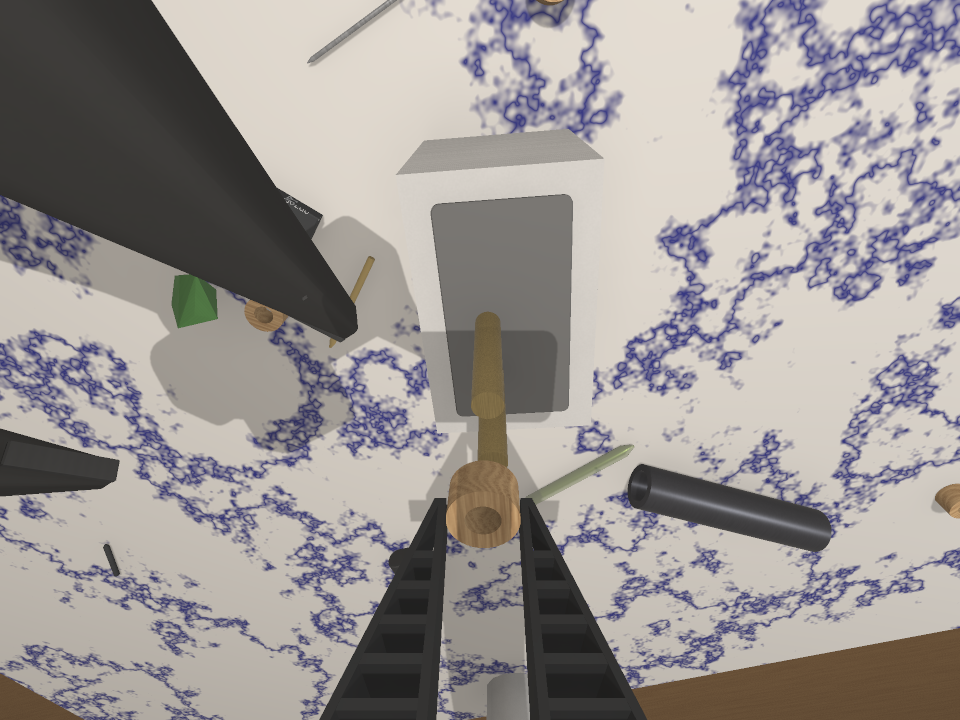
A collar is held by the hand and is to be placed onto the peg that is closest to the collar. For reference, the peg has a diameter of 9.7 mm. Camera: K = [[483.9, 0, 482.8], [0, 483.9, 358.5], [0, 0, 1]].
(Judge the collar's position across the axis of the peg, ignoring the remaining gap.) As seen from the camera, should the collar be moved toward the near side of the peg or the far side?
near
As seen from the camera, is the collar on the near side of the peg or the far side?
far
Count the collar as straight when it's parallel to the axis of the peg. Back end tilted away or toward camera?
toward
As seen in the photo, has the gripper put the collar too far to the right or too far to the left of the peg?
It has put it too far to the left.
